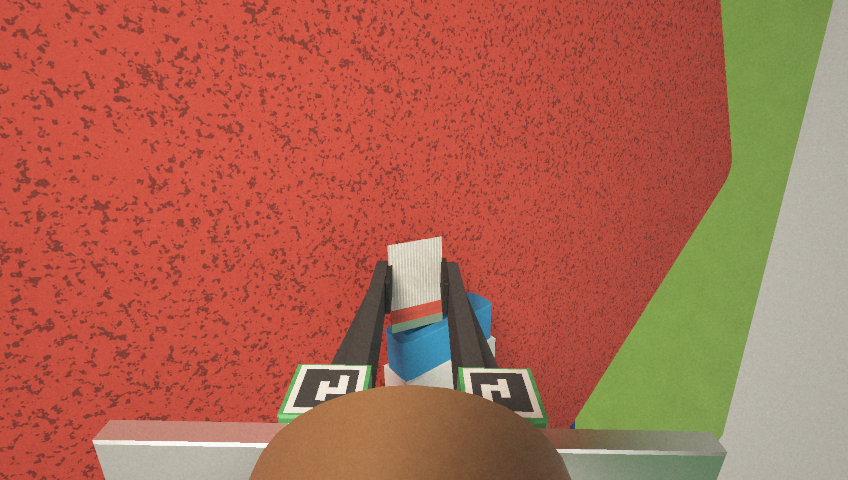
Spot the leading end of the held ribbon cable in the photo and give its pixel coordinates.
(417, 326)

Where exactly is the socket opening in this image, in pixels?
(428, 323)

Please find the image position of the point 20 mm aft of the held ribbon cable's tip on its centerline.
(416, 282)

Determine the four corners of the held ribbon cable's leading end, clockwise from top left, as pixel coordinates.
(391, 332), (441, 319), (442, 320), (392, 333)

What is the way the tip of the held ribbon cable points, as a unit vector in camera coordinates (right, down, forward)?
[0.02, 0.95, 0.30]

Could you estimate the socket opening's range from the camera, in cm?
19.1 cm

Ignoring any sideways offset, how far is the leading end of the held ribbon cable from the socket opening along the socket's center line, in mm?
2 mm

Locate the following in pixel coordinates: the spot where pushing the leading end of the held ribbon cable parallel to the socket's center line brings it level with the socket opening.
(417, 330)

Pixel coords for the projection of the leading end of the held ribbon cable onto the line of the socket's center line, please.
(428, 319)

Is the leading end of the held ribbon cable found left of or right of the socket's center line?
left

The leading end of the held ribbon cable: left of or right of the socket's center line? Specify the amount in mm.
5 mm left

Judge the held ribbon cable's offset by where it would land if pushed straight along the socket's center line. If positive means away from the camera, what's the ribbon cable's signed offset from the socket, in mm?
-5 mm

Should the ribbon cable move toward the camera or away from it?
away

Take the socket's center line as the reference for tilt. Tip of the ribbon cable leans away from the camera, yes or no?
No

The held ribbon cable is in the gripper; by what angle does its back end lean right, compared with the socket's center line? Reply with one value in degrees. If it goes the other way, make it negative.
1

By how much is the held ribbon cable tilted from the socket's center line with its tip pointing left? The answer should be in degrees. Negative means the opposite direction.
1

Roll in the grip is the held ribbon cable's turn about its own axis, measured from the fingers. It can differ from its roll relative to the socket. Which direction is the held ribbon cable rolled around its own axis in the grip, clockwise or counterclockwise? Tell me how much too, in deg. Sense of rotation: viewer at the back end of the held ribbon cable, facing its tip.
26 degrees counterclockwise

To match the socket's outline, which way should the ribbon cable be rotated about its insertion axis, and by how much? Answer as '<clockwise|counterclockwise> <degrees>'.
counterclockwise 11

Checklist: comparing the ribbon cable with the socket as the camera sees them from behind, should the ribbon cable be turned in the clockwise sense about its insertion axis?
No

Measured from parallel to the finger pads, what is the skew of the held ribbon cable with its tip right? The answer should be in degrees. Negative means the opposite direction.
3
